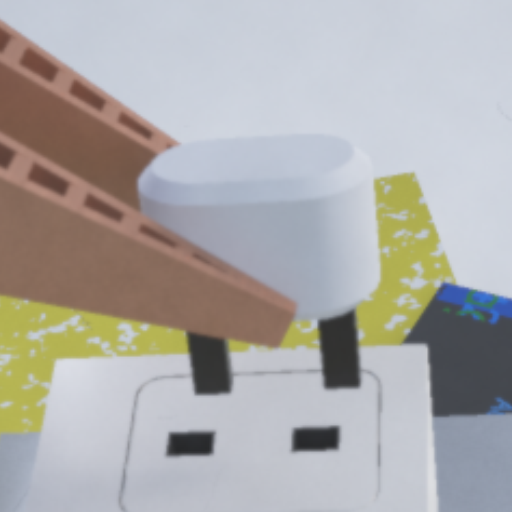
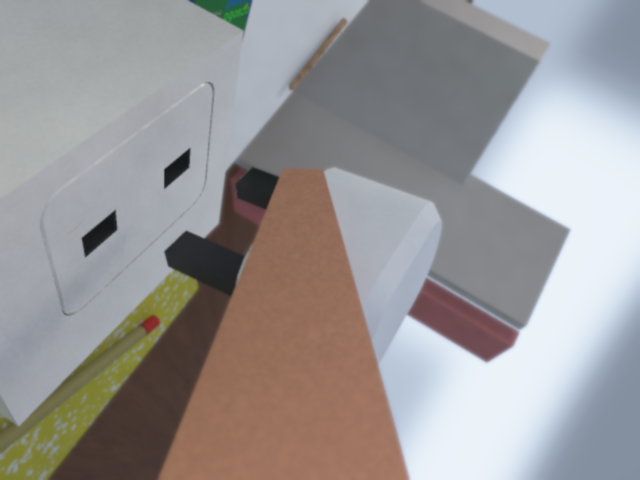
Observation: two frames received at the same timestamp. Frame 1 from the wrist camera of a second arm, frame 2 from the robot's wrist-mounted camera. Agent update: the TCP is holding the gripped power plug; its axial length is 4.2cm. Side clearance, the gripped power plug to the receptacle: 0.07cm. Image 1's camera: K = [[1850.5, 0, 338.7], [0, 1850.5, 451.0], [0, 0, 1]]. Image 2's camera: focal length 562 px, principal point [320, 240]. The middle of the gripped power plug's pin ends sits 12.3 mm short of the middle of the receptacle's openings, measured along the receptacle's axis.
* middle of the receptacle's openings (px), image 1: [253, 441]
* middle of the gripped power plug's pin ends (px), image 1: [278, 387]
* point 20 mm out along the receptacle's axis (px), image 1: [239, 356]
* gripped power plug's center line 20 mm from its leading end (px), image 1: [266, 281]
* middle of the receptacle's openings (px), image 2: [141, 198]
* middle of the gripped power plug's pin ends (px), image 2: [211, 212]
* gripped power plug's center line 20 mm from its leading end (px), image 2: [298, 249]
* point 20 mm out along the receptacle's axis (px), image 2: [225, 251]
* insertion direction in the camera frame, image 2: [-0.85, -0.51, 0.15]
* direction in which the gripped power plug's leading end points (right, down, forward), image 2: [-0.87, -0.36, 0.33]
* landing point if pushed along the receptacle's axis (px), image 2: [160, 181]
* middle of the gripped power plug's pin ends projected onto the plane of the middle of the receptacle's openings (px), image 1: [286, 439]
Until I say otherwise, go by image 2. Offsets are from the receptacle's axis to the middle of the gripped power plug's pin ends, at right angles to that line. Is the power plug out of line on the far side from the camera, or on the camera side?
On the far side from the camera, 3.1 mm.
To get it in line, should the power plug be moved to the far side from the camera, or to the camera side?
To the camera side, 3.1 mm.
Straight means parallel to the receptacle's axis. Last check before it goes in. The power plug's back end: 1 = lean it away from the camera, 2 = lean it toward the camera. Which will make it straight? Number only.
1
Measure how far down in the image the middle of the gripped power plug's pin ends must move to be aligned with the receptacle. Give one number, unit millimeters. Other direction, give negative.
4.9
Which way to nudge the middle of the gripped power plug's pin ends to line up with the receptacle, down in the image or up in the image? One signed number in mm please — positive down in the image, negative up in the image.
4.9
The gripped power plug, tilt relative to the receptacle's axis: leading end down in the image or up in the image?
down
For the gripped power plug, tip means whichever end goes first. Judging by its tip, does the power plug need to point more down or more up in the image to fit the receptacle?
up
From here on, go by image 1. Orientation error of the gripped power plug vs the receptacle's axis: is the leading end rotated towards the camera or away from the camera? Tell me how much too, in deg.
13.5 degrees towards
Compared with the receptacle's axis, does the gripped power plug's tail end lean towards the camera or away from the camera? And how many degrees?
13.5 degrees away
